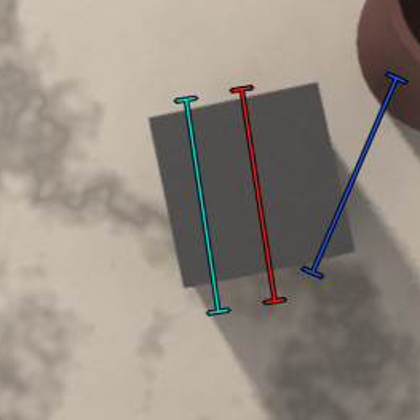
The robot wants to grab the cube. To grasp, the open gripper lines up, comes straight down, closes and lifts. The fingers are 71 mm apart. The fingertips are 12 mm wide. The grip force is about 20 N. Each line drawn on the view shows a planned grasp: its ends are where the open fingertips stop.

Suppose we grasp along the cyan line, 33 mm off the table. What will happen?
It's held firmly, and lifts cleanly.
